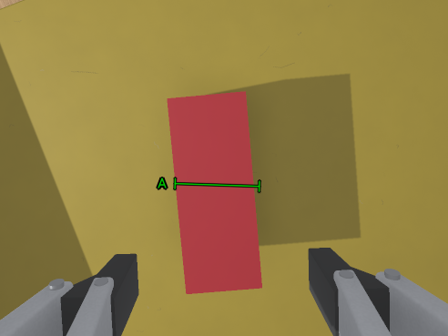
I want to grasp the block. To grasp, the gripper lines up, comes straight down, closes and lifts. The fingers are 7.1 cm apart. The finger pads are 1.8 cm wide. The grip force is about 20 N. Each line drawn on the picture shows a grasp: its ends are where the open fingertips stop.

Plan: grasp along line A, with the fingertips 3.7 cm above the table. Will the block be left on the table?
No.
